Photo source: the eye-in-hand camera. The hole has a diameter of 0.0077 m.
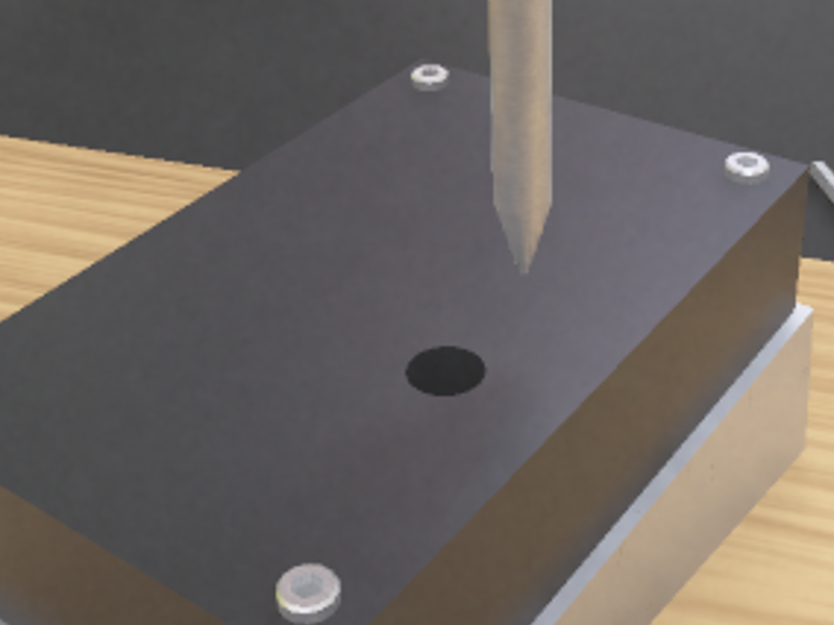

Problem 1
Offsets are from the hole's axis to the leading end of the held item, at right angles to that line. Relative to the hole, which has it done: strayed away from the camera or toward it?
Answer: away
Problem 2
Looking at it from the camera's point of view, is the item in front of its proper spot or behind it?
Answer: behind
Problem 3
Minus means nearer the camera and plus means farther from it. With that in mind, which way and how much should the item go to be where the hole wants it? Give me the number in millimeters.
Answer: -4.1 mm
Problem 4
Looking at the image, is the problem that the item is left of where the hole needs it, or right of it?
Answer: It's right of it.
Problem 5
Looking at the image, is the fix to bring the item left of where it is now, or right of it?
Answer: The fix is to bring it left.
